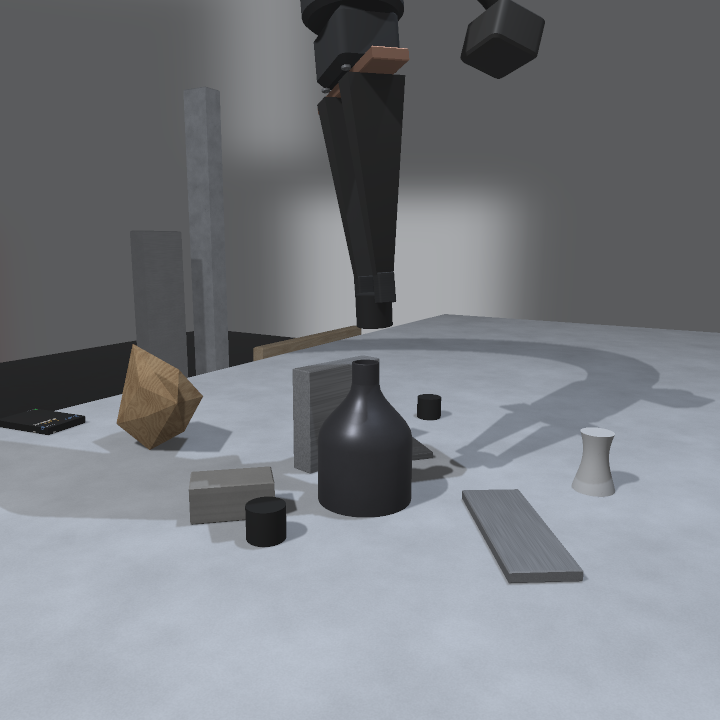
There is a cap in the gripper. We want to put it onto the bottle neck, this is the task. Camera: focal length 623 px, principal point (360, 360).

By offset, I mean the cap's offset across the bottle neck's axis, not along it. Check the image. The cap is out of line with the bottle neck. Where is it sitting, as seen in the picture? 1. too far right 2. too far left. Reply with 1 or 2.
1
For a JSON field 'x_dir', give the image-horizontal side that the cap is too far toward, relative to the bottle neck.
right
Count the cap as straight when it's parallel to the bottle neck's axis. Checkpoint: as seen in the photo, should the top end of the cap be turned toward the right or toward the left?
right
